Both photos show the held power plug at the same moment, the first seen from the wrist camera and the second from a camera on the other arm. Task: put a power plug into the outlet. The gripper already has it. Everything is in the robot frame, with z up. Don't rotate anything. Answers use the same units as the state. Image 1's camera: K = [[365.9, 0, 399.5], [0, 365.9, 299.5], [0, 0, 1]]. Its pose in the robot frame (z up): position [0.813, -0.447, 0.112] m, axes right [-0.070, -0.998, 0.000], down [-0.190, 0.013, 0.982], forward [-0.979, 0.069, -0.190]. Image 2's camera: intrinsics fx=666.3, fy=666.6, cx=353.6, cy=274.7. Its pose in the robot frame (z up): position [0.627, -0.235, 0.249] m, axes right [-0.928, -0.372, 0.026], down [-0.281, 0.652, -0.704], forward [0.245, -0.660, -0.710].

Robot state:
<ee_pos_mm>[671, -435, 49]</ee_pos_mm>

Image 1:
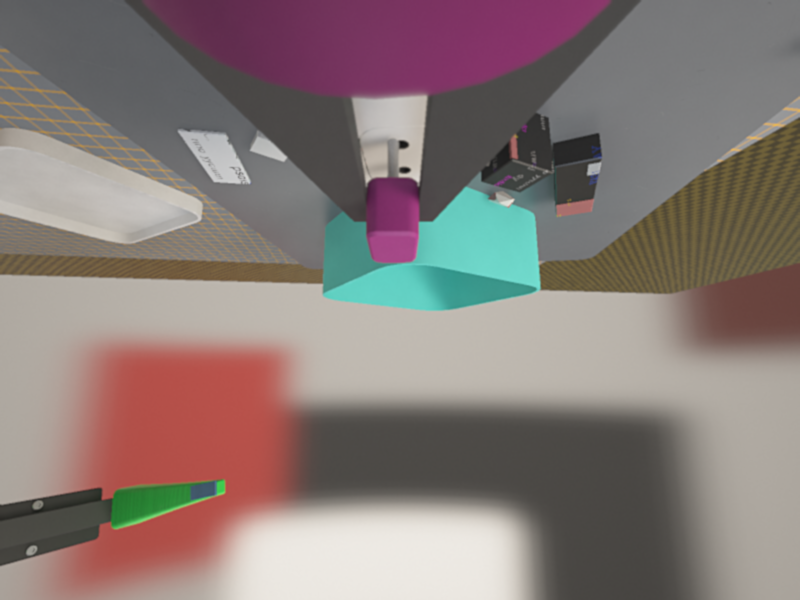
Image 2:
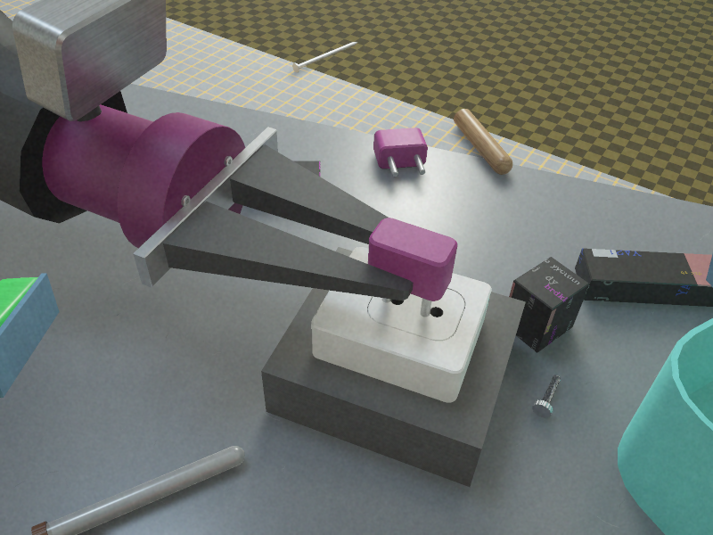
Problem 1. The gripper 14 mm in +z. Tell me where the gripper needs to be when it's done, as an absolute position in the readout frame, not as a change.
[671, -435, 63]
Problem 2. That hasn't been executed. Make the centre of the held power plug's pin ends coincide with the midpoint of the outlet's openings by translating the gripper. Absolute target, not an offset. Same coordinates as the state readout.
[667, -439, 48]
